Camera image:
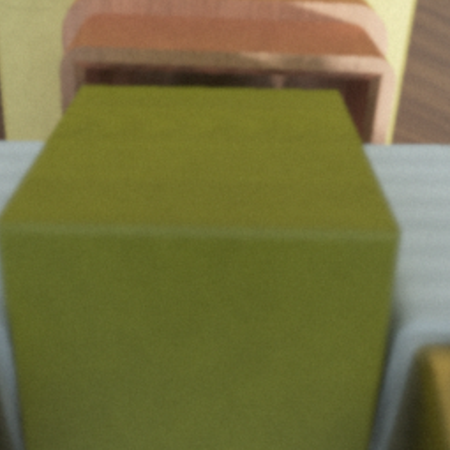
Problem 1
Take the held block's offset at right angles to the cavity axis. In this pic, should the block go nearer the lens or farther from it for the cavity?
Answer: Farther
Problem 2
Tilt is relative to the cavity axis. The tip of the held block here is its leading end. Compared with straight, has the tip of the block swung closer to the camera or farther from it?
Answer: farther
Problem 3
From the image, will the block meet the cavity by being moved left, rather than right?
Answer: No
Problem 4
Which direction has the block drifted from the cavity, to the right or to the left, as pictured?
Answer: It has drifted to the left.
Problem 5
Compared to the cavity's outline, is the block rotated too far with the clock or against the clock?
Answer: against
